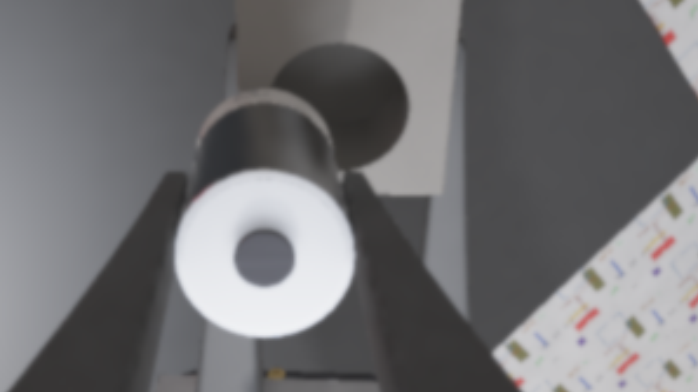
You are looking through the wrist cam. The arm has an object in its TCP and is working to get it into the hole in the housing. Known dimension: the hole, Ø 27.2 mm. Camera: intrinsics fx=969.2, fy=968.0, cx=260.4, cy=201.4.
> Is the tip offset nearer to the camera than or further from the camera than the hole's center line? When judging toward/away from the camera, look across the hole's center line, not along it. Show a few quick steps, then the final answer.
Tip at [264, 154], hole at [337, 109]
Gap along the axis ≈ 3.9 mm
Pushed straight in, it lands at [265, 145]
Its miss has a component of 40.4 px further from the camera
Scale that way ≈ 4.64 px/mm
Offset = 40.4 / 4.64 = 8.7 mm
Answer: Further

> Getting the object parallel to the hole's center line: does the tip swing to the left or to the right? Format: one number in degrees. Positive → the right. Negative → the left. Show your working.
Tip at [264, 154]
50 mm back along its center line: [264, 257]
If it were straight, that would be at [241, 313]
The difference has a component of 19.3 px to the right
At about 6.84 px/mm, that's 19.3 / 6.84 = 2.8 mm
Its back end leans asin(2.8 / 50) = 3° that way, so its tip points to the left
Answer: +3

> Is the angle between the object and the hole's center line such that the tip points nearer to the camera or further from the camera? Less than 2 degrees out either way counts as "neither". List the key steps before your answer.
If it were straight, the object would be seen about 28° from end-on
It's seen about 17° from end-on
Its back end leans 28 - 17 = 11° nearer to the camera, so its tip points further from the camera
Answer: Further

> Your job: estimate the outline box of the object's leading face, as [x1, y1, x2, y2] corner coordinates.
[197, 89, 331, 216]

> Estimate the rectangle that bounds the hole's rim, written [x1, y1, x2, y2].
[267, 43, 409, 171]

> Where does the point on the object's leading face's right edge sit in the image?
[331, 158]

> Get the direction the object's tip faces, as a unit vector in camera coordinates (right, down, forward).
[0.00, -0.34, 0.94]
